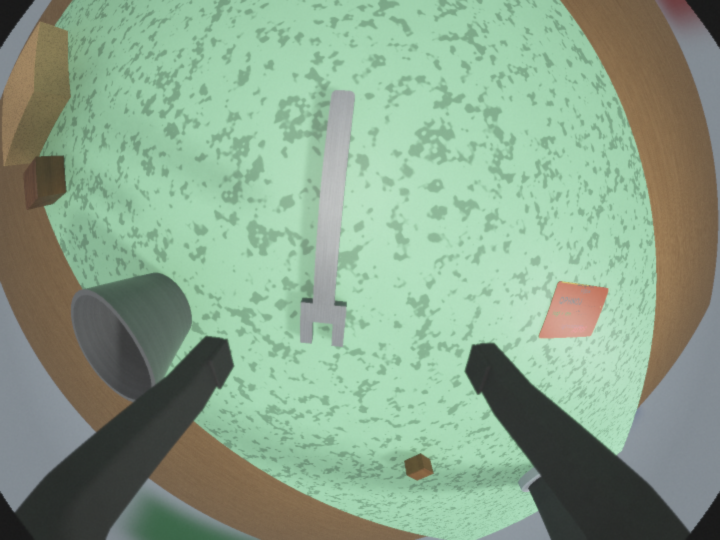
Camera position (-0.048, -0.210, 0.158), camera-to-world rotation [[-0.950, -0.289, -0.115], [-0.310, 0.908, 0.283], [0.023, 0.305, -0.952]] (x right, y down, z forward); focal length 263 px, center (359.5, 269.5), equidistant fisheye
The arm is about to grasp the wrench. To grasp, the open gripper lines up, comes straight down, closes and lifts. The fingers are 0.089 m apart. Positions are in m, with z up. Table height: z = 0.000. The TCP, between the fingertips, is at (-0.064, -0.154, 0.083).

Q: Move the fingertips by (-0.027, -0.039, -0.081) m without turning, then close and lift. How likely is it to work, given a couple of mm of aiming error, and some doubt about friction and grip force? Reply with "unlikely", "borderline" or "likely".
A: unlikely
